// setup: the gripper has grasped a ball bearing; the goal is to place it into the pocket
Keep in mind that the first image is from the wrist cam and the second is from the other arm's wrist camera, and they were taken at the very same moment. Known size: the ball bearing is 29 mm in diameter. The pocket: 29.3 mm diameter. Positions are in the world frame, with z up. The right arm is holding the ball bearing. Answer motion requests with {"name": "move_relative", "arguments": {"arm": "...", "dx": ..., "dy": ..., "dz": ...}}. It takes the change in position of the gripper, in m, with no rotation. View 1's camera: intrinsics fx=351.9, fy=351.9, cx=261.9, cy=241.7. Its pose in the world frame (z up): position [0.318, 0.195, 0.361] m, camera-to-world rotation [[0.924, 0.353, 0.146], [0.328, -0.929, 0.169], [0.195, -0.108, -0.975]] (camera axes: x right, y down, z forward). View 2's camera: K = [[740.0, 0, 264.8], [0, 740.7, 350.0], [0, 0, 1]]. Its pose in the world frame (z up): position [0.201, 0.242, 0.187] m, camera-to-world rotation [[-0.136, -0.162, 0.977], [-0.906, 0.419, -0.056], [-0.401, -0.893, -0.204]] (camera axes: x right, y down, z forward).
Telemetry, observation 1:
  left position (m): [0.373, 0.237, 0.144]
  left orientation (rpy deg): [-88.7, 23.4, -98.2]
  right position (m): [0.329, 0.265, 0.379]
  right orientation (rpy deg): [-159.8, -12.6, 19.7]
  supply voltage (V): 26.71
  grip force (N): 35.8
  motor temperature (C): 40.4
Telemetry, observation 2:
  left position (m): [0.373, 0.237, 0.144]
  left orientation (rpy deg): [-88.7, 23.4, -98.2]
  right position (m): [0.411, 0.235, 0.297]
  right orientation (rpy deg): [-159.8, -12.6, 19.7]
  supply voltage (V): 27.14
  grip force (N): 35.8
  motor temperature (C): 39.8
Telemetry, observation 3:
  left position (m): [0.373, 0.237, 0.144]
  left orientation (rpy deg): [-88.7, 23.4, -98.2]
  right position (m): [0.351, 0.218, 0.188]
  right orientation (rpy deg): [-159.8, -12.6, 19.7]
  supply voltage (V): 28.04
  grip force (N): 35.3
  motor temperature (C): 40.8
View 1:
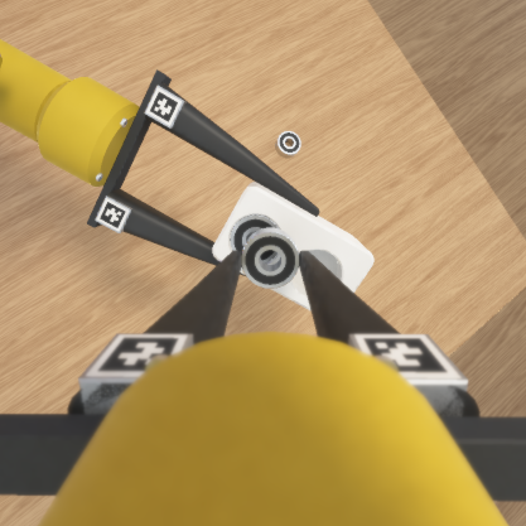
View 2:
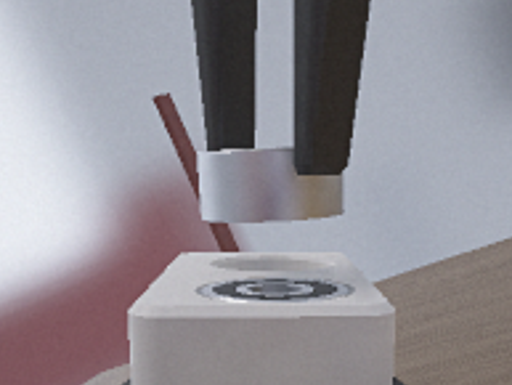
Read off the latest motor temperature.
40.8 C
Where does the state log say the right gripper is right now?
[0.351, 0.218, 0.188]
